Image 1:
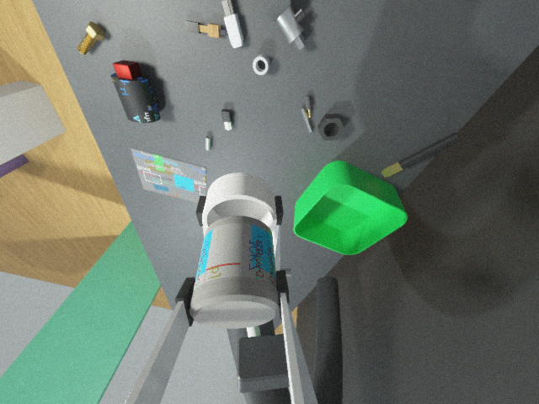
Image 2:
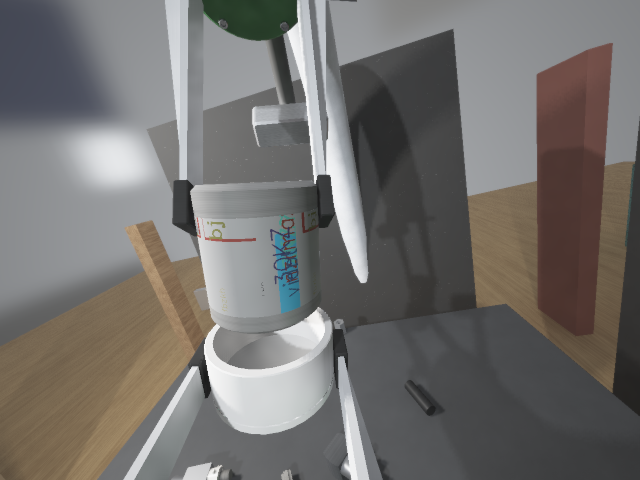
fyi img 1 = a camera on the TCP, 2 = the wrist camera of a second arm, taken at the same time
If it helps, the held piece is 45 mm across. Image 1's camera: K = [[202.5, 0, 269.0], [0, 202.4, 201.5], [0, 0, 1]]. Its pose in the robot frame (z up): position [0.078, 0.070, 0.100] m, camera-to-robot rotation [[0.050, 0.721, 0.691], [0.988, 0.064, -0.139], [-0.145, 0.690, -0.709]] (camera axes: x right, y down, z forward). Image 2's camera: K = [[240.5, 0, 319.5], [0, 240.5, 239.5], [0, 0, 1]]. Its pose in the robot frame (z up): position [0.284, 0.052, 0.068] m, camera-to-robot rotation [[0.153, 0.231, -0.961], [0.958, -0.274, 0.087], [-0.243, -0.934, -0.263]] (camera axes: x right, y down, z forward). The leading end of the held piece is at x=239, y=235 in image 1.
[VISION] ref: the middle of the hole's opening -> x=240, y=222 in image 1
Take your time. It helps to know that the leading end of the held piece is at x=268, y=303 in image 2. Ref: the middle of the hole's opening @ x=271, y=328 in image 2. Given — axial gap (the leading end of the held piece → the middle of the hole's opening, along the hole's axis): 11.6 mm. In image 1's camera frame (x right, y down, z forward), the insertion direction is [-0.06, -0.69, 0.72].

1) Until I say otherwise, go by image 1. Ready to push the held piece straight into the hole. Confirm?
Yes. It's lined up and straight, so guide it straight in.

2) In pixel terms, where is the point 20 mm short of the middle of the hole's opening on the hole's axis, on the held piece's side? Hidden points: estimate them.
x=239, y=246

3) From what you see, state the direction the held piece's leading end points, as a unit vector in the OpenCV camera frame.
[-0.06, -0.69, 0.72]

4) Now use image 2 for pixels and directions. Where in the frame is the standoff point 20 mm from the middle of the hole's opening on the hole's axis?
x=267, y=285

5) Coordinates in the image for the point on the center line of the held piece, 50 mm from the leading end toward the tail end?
x=256, y=183

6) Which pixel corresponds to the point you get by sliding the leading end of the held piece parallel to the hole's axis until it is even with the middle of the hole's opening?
x=271, y=328

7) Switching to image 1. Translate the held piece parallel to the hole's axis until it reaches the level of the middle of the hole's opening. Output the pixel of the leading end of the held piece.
x=240, y=222

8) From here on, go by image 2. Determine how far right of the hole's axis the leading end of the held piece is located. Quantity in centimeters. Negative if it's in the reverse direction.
0.0
